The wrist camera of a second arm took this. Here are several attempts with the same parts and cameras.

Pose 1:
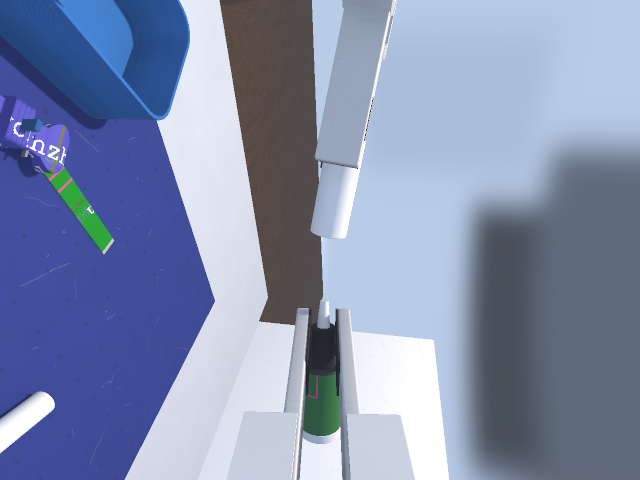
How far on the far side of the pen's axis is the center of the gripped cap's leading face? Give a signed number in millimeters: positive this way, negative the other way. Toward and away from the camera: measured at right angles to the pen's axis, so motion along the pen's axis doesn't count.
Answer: 5
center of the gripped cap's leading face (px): [328, 233]
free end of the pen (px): [324, 300]
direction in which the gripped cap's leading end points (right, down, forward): [-0.18, 0.95, 0.27]

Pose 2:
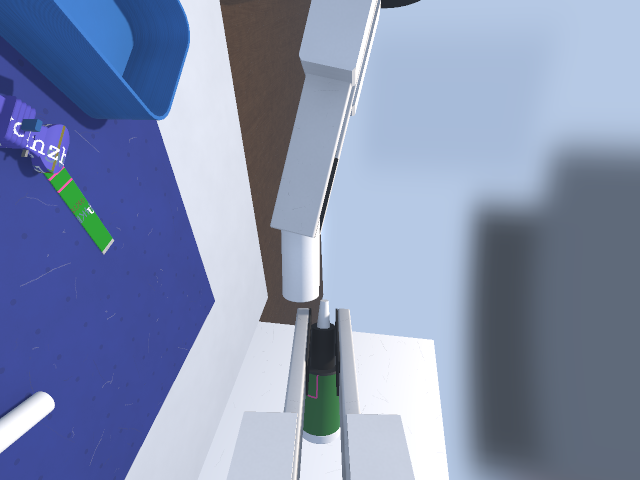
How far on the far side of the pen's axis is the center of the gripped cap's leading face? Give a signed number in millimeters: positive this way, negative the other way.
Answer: 0
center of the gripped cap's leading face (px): [301, 294]
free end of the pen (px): [324, 300]
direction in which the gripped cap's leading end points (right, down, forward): [-0.01, 0.96, 0.29]

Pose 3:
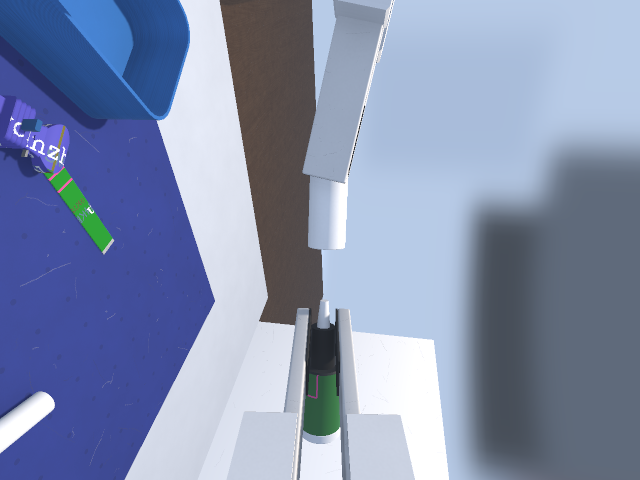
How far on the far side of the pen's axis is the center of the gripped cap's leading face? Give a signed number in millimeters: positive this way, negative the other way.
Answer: 0
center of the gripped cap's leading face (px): [326, 247]
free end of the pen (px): [324, 300]
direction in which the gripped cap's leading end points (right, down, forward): [-0.03, 0.99, 0.13]

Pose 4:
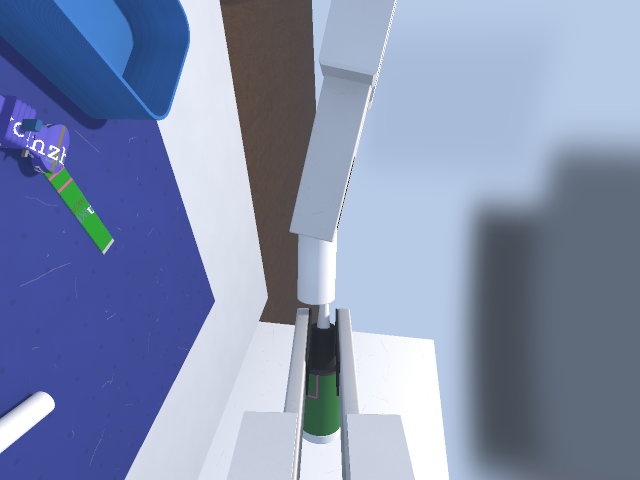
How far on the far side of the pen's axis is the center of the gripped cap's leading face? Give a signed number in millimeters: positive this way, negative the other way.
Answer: -2
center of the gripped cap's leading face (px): [316, 298]
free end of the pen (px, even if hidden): [324, 300]
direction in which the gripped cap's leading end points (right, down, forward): [-0.03, 0.98, 0.22]

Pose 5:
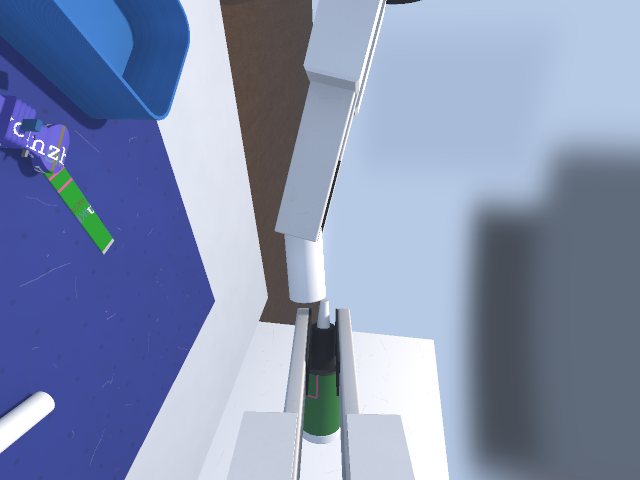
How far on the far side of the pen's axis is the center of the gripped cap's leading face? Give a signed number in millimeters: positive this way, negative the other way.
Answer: 1
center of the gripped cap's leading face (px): [307, 296]
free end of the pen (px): [324, 300]
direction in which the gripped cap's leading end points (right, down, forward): [0.06, 0.98, 0.19]
